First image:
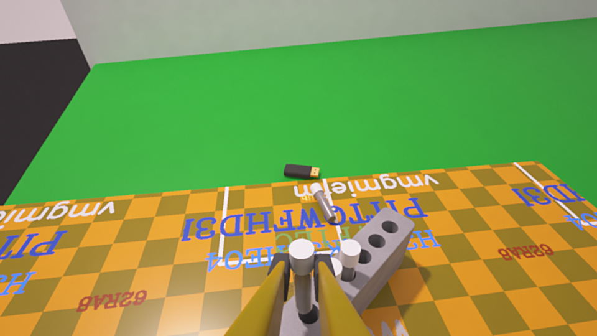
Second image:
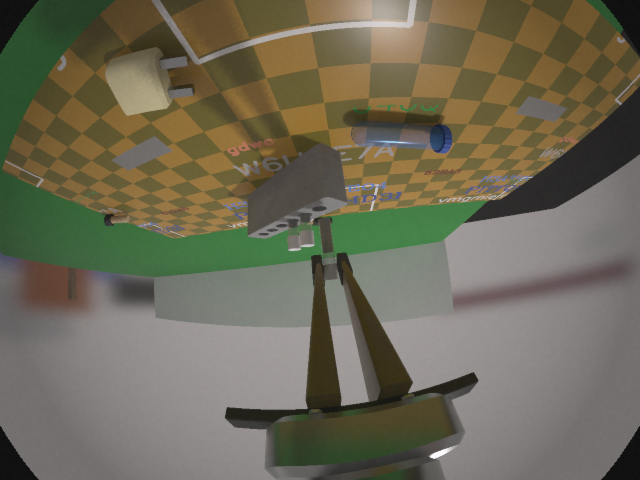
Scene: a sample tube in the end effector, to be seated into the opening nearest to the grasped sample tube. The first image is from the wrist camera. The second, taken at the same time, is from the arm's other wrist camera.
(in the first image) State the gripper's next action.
Swing the sample tube's back end 4° closer to the camera, pivoting on its leading end. Move the sample tube 3.2 mm right. Then slide it straight in.
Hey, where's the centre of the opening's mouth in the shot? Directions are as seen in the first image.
(308, 313)
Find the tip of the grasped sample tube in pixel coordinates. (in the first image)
(303, 306)
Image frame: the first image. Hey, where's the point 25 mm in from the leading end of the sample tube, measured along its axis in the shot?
(302, 280)
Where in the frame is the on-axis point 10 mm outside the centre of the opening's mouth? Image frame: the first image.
(309, 305)
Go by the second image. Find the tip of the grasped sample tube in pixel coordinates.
(324, 219)
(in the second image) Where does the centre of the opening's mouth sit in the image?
(319, 208)
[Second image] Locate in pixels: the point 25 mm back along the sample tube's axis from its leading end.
(327, 248)
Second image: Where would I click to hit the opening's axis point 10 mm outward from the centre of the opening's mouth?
(320, 220)
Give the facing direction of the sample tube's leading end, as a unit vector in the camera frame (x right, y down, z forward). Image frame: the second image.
[-0.11, -0.98, 0.15]
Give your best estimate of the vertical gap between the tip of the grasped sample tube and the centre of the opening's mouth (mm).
9.5
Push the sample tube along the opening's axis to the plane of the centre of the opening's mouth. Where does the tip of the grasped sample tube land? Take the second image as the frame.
(323, 208)
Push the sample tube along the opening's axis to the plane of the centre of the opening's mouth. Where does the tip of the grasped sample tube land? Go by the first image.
(303, 314)
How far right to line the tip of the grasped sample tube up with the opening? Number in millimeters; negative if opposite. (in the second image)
-3.3
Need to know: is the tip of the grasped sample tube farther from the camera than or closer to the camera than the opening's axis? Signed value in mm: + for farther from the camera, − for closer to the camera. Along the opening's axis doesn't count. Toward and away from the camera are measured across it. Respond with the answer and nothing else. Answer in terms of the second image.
-0.5
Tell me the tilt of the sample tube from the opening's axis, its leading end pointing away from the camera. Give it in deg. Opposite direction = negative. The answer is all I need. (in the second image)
-4
